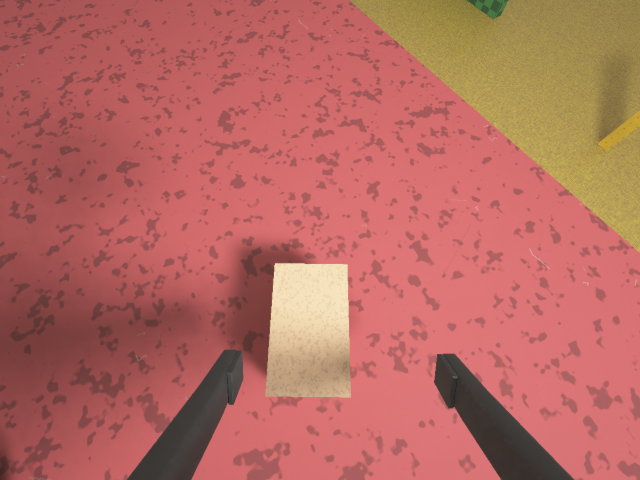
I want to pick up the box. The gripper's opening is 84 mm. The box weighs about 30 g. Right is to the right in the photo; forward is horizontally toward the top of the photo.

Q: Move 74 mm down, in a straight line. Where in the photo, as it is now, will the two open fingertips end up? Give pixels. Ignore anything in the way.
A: (268, 365) and (394, 367)

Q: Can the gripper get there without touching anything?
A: No.
